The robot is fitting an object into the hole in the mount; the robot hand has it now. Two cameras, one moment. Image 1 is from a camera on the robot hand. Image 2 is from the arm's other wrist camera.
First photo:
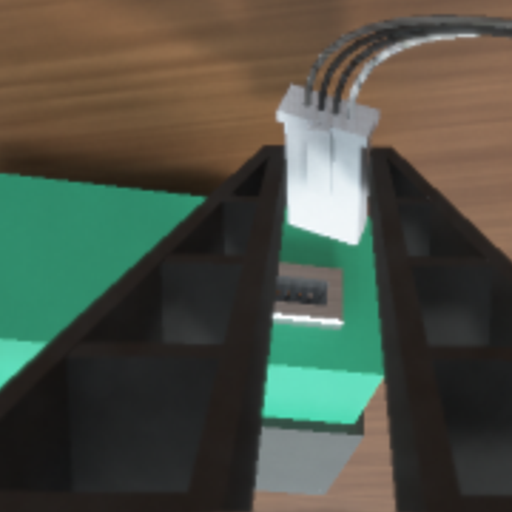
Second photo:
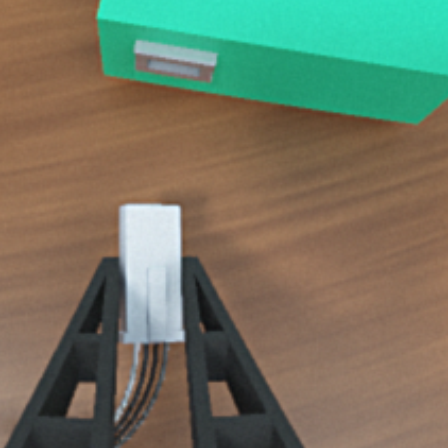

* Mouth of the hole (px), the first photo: (295, 290)
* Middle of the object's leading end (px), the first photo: (327, 223)
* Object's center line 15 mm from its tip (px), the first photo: (327, 163)
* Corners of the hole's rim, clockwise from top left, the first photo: (264, 273), (328, 280), (327, 306), (262, 299)
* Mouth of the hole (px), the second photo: (173, 68)
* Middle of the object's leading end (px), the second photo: (149, 206)
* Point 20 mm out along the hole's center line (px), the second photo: (157, 157)
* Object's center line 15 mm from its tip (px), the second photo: (150, 282)
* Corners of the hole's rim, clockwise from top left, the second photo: (147, 59), (200, 68), (198, 76), (147, 68)
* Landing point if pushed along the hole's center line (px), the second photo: (175, 61)
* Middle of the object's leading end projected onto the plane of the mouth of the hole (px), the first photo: (293, 309)
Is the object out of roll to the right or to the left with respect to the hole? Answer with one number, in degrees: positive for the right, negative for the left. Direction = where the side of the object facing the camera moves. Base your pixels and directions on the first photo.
-20
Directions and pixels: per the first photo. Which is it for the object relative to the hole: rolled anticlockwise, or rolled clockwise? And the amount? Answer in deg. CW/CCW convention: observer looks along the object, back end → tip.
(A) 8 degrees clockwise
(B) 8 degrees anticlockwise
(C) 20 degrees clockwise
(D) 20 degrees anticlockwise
C
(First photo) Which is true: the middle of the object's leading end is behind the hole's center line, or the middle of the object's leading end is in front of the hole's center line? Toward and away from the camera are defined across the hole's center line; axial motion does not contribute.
In front
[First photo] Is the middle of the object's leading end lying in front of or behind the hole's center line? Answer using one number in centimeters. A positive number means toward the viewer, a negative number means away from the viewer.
0.35
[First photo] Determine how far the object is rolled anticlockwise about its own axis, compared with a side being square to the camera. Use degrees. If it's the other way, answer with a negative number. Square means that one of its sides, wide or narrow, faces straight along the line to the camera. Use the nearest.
-21
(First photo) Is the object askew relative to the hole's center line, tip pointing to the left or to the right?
Right
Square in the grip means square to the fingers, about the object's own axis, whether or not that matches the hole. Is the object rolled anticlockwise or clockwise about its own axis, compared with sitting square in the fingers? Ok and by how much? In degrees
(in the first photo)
21 degrees clockwise
